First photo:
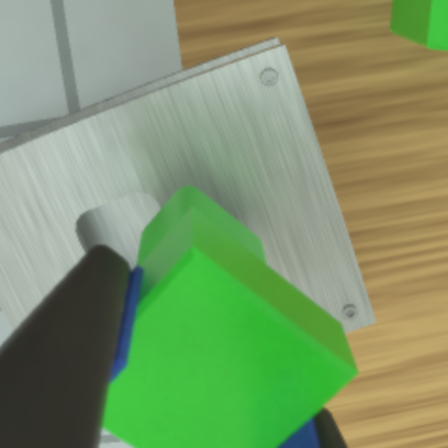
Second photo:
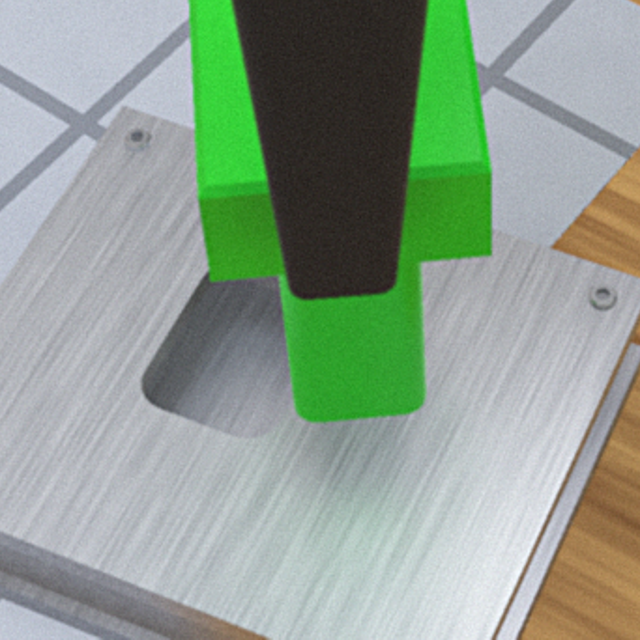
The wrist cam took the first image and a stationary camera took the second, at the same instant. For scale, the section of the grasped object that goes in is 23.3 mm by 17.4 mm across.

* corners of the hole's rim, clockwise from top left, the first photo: [68, 217], [151, 186], [194, 287], [114, 315]
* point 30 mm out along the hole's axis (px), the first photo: [119, 310]
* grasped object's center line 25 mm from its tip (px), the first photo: [203, 294]
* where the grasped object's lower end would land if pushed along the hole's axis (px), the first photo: [202, 226]
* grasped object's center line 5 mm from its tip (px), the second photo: [353, 323]
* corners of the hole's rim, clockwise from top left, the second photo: [216, 254], [347, 300], [265, 448], [128, 397]
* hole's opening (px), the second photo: [239, 347]
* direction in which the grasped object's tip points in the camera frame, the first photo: [-0.08, -0.41, 0.91]

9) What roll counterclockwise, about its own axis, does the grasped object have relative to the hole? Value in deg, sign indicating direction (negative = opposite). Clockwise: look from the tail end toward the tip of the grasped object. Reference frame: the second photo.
29

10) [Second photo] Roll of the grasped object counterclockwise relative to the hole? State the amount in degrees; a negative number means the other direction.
29
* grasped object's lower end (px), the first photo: [202, 242]

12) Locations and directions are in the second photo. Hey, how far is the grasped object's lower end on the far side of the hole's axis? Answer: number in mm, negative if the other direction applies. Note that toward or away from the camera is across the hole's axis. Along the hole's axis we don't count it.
-8.3

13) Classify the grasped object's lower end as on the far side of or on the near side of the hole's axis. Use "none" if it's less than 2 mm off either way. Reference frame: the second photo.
near side

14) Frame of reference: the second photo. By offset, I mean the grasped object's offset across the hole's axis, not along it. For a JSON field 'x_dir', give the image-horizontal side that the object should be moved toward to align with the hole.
left
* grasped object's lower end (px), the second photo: [355, 344]
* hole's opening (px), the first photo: [131, 253]
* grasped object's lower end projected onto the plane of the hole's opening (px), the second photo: [357, 387]

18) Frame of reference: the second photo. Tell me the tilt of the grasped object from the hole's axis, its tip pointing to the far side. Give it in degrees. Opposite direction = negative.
1

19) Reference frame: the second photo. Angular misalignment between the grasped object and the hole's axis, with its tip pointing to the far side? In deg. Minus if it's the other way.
1
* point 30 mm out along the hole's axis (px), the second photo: [224, 213]

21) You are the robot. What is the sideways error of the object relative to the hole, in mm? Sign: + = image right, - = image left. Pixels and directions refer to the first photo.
+15.3 mm

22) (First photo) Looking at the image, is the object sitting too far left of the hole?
No
